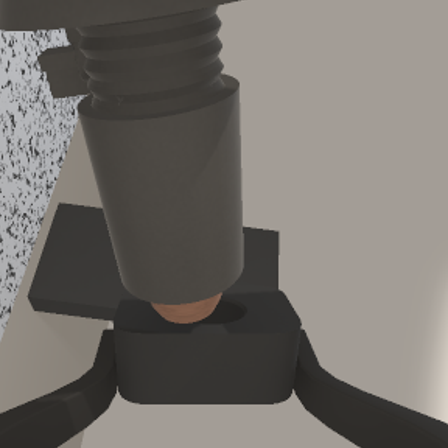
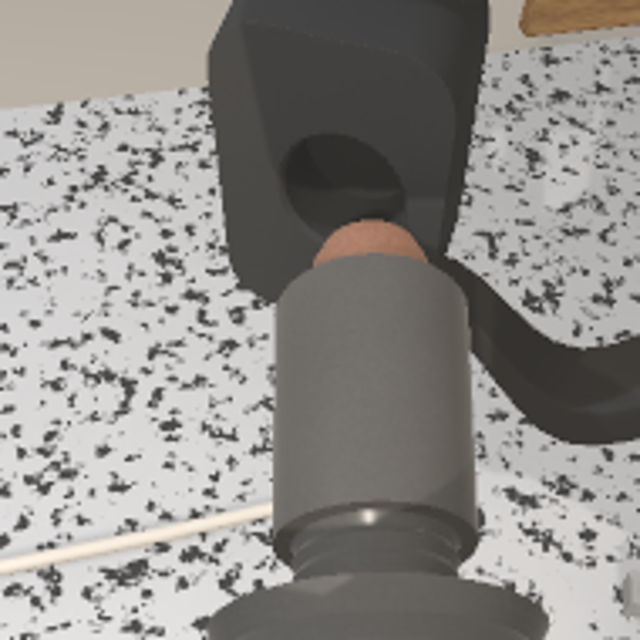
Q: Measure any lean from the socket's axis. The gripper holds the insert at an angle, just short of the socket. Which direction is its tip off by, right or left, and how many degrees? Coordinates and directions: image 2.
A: Left, 17.9 degrees

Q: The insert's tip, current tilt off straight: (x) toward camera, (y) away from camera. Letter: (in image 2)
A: x

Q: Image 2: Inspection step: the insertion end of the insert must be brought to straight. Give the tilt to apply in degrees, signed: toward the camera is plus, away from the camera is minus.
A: -2.2°

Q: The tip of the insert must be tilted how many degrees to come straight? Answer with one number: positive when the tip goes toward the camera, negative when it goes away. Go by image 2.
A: -2.2°

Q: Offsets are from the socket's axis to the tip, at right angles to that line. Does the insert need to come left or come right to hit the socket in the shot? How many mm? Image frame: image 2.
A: Left, 6.4 mm

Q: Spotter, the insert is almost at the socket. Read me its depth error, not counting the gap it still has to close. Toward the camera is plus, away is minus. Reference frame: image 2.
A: -4.1 mm

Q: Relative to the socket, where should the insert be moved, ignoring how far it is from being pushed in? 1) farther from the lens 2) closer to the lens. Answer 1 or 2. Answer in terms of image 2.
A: 2

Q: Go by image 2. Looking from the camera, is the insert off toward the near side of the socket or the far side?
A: Far side
